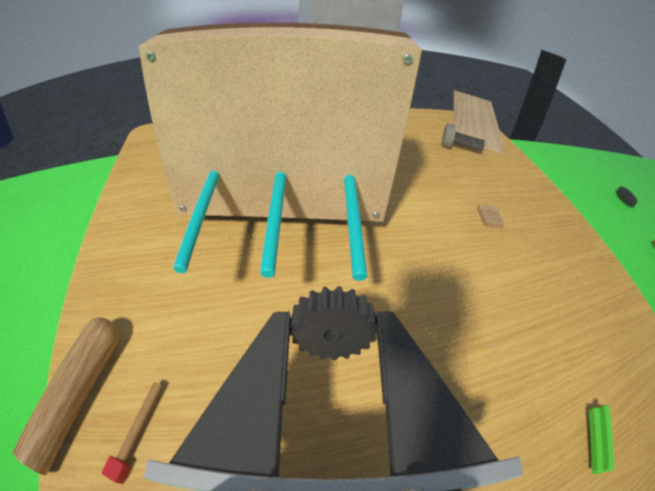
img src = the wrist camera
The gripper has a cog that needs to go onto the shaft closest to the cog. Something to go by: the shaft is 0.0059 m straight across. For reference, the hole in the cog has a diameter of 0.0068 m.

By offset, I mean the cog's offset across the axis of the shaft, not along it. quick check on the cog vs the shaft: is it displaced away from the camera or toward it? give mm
toward the camera, 2.7 mm
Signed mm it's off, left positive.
10.5 mm
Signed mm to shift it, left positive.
-10.5 mm
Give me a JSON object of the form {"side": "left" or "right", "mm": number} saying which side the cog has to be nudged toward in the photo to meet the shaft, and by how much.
{"side": "right", "mm": 10.5}
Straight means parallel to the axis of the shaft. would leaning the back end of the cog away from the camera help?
yes
